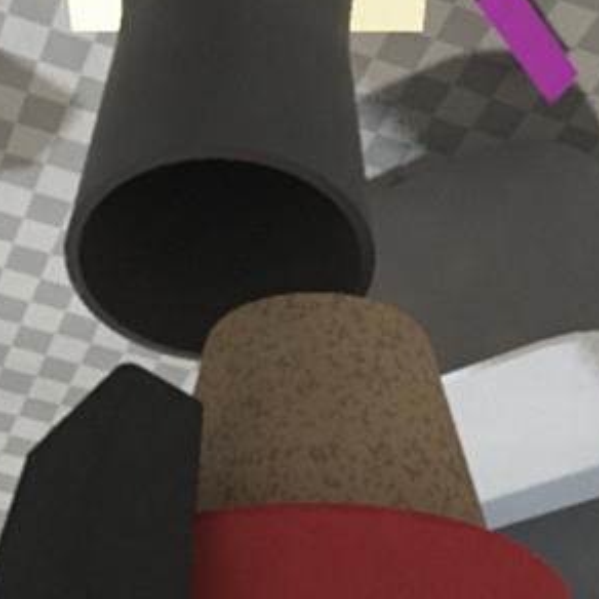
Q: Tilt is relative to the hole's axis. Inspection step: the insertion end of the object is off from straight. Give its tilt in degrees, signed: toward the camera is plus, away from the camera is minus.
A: 8.4°
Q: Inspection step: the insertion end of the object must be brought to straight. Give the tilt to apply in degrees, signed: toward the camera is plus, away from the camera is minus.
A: -8.4°
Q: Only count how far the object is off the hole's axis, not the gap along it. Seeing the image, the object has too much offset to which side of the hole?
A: The right
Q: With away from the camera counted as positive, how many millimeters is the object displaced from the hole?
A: 9.2 mm
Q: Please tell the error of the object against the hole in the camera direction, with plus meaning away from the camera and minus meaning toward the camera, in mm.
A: +9.2 mm
